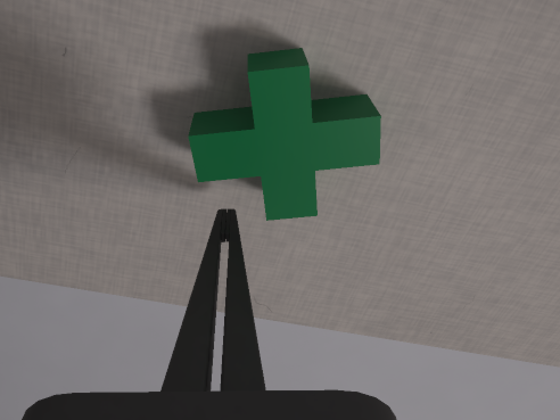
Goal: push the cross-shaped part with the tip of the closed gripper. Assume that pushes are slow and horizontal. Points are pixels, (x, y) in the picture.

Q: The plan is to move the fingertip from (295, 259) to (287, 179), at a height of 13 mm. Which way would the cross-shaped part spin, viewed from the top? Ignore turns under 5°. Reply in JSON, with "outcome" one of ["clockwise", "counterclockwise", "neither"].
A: {"outcome": "neither"}
